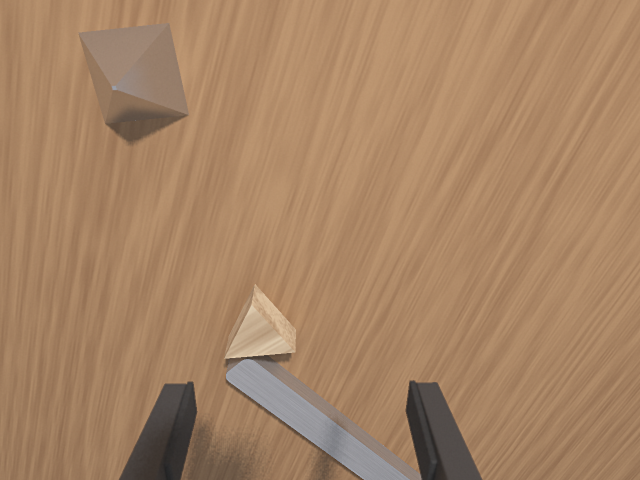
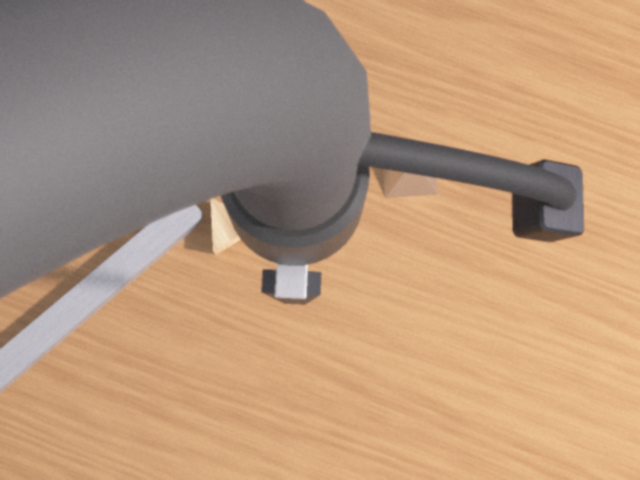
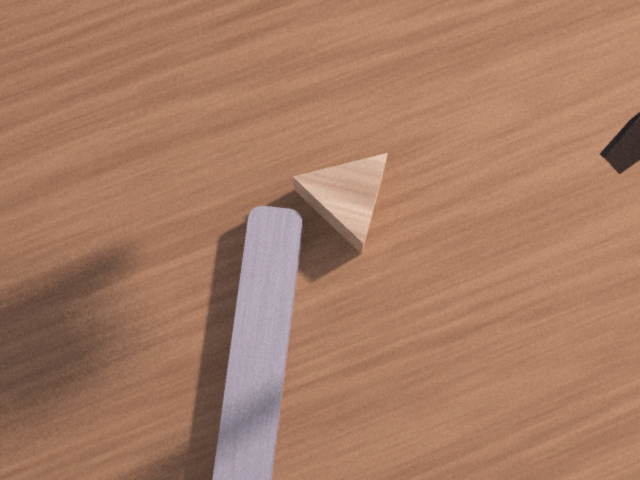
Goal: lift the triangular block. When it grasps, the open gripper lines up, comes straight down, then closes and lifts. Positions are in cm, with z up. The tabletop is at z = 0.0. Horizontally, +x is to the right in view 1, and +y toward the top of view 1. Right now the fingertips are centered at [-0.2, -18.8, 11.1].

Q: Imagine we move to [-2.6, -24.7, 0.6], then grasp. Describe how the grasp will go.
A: It's held firmly, and lifts cleanly.

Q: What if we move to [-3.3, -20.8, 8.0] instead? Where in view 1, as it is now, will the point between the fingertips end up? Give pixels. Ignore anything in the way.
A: [220, 374]

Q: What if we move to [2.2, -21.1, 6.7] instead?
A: [361, 355]
